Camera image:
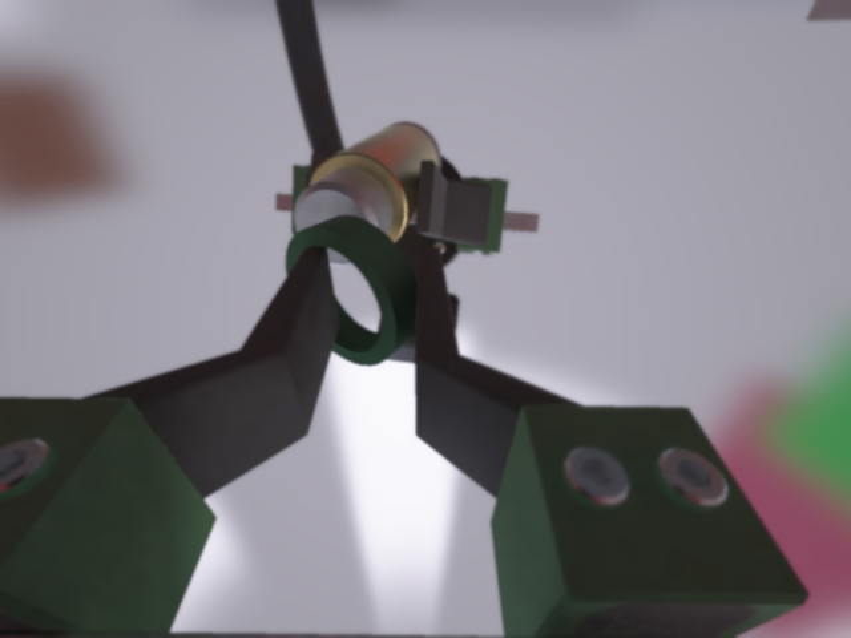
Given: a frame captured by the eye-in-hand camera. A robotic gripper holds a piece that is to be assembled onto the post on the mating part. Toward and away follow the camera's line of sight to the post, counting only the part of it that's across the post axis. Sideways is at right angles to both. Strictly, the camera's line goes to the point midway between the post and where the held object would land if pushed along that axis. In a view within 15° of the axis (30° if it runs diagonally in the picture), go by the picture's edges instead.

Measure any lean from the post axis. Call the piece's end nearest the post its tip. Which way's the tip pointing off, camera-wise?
Toward the camera.
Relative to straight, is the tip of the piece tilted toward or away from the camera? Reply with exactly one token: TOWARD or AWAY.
TOWARD
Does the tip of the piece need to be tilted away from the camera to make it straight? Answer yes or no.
yes
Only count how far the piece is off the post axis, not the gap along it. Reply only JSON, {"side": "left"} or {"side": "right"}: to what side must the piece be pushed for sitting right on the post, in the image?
{"side": "left"}
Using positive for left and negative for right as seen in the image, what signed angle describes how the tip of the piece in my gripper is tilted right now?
-18°
